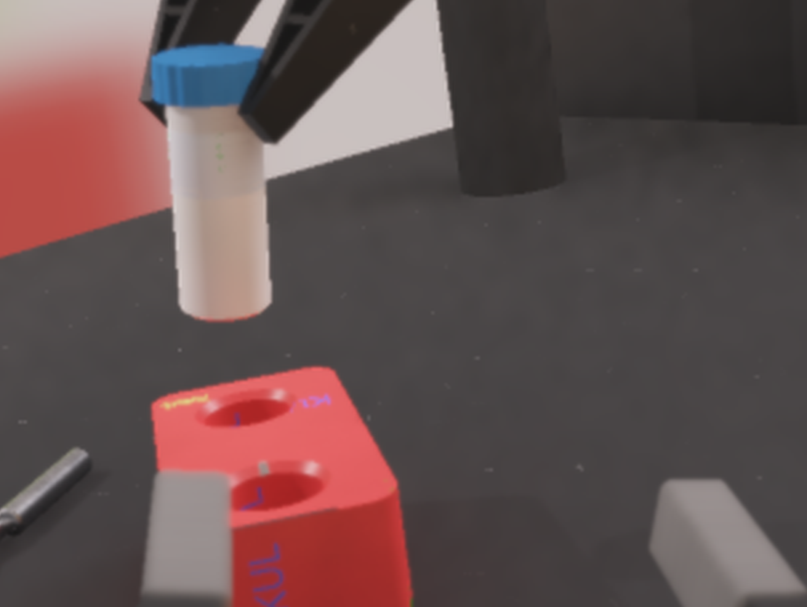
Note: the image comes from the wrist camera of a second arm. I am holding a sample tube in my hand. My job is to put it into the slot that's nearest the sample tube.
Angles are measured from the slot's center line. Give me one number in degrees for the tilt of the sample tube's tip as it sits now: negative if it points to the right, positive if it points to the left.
+6°

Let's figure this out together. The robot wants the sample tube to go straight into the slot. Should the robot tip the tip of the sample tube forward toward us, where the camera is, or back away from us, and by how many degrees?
Forward toward us, 6 degrees.

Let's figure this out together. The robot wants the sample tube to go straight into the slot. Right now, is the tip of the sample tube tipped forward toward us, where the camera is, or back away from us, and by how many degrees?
Back away from us, 6 degrees.

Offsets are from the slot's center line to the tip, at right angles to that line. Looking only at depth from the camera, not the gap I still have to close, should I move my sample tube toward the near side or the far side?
Toward the far side.
